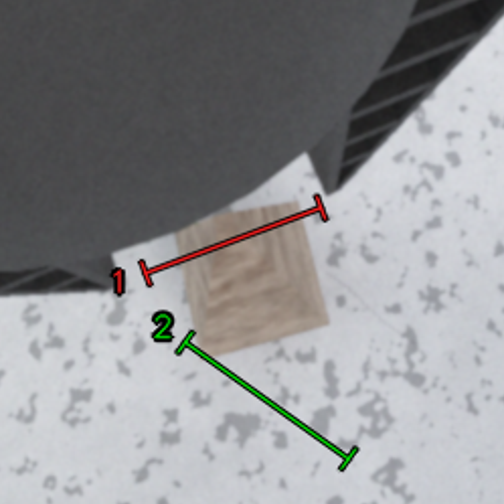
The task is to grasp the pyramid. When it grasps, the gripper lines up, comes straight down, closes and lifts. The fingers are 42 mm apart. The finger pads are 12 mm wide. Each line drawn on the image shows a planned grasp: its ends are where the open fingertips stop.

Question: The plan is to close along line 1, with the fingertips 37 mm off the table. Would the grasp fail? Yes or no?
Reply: No
